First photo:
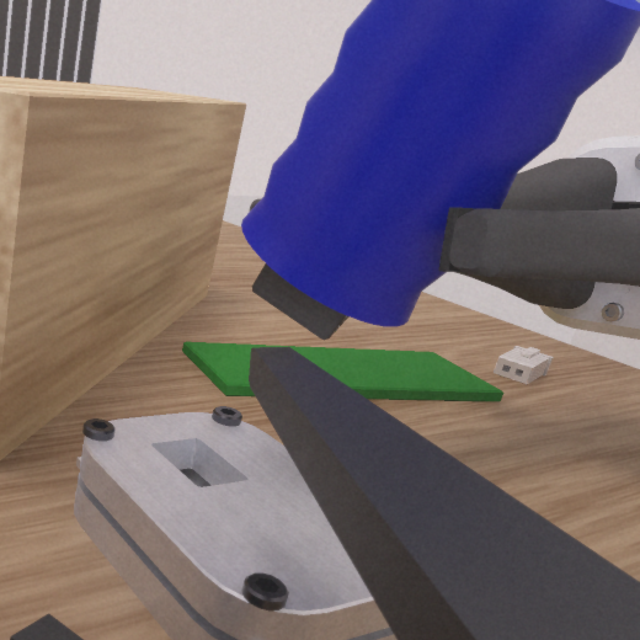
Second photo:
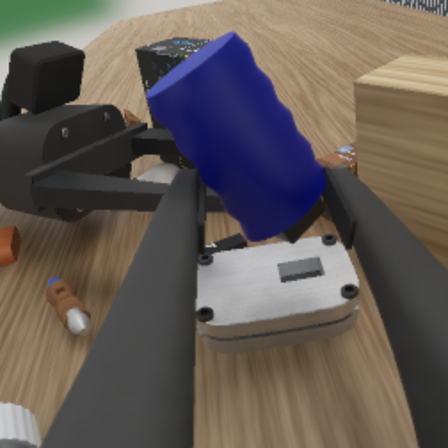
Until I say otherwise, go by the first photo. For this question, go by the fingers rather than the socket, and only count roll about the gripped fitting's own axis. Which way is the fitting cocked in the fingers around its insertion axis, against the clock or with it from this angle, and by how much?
Against the clock, 30°
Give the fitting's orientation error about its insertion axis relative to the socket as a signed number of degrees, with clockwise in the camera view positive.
-31°
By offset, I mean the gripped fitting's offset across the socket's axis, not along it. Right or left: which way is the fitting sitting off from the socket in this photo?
right
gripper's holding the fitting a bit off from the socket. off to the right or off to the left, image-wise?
to the right
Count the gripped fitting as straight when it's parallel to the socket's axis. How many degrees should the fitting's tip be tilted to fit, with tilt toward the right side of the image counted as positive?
16°
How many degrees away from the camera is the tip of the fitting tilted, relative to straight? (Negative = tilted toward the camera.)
18°
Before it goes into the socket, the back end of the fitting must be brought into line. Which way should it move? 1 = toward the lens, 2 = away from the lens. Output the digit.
2
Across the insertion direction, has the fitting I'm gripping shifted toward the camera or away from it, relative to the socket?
It has shifted away from the camera.
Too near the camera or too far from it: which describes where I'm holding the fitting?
Too far from it.
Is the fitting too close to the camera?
No.
